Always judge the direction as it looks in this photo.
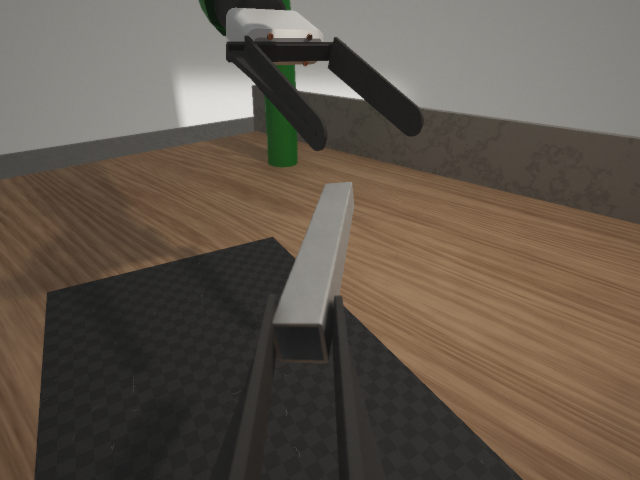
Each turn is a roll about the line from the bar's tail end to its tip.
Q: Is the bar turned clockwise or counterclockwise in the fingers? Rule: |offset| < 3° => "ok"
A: Counterclockwise

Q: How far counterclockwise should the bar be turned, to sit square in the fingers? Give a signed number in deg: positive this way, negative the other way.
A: -9
